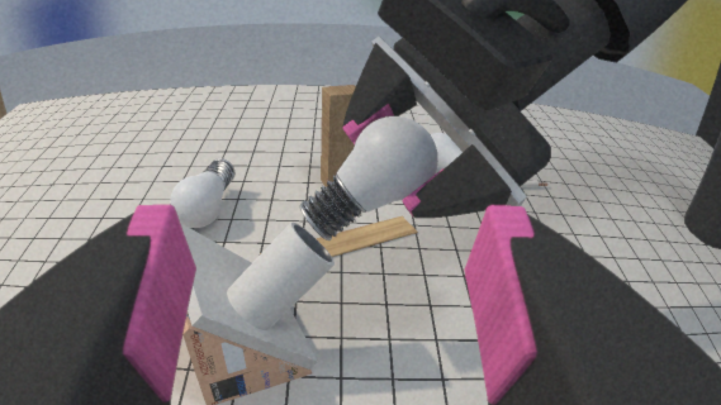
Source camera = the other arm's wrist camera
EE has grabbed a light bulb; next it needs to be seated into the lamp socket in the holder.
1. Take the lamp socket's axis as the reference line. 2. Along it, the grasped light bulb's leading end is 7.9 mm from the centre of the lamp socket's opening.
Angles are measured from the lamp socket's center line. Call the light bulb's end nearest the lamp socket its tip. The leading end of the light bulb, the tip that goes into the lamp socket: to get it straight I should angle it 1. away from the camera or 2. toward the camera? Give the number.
2
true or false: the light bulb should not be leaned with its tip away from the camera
true
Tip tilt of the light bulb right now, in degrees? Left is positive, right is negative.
+7°
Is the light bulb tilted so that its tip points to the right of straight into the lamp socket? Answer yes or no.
no
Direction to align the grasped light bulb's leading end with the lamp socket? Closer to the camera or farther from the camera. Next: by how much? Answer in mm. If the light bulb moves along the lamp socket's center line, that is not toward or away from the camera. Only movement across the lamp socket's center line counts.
Hard to tell from this view: somewhere between 12.0 mm closer and 2.0 mm farther. I'd look again from closer, or from another side.
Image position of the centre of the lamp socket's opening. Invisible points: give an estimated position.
(313, 243)
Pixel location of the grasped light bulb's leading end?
(314, 222)
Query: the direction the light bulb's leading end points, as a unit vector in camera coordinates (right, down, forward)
[-0.76, 0.59, 0.26]
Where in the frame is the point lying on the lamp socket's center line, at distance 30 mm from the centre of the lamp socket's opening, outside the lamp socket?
(353, 202)
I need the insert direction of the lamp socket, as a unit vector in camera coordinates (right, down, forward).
[-0.69, 0.69, 0.22]
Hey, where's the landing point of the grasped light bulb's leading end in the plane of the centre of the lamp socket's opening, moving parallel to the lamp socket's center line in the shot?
(304, 233)
